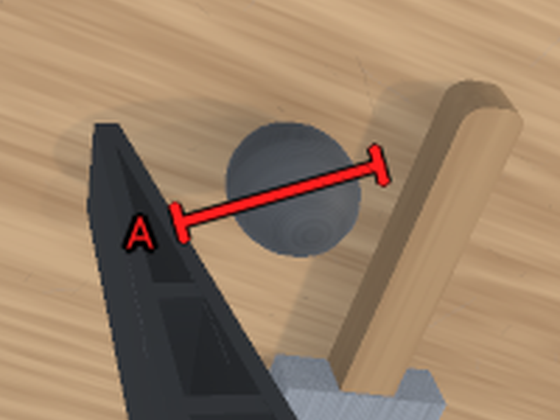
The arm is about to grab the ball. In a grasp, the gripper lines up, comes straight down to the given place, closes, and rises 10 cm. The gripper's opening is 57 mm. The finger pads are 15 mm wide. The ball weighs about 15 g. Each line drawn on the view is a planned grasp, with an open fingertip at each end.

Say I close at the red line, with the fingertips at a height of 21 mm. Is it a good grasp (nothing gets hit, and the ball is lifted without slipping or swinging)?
Yes
